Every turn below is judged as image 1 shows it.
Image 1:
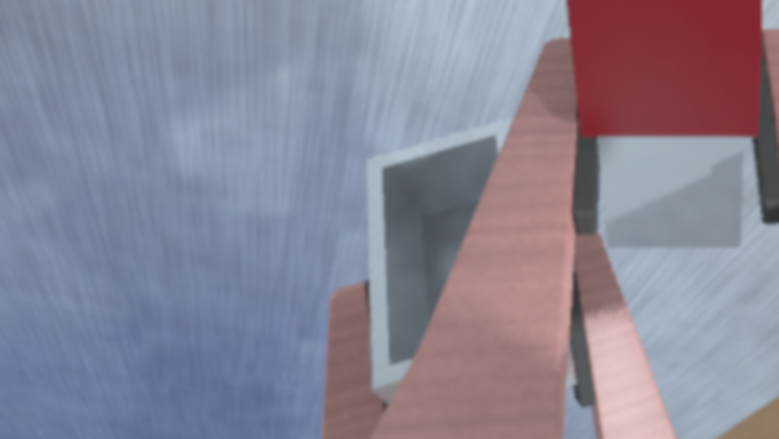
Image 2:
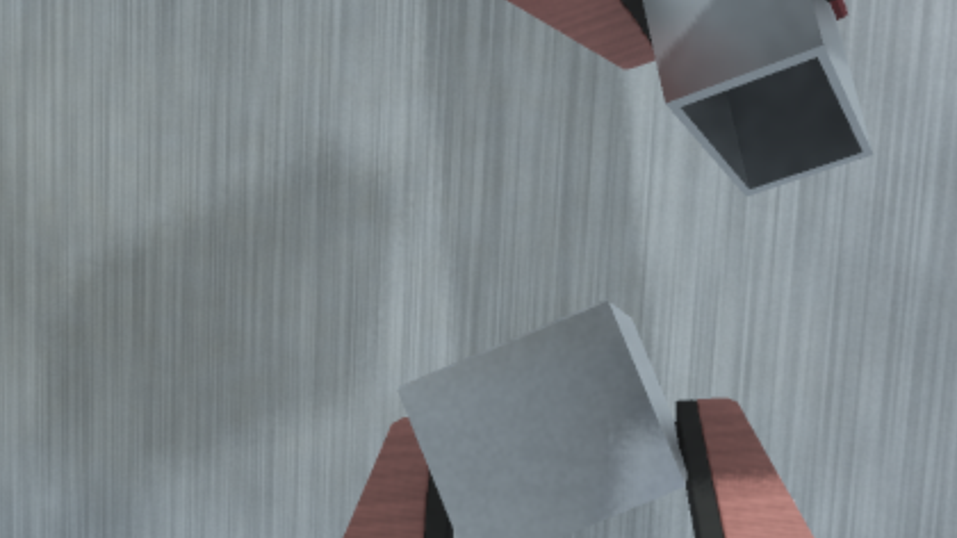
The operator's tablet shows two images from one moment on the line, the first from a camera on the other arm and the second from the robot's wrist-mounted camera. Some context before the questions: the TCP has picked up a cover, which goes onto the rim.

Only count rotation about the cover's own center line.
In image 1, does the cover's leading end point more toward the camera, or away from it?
Toward
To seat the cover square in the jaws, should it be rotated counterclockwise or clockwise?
Counterclockwise
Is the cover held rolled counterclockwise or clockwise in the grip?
Clockwise
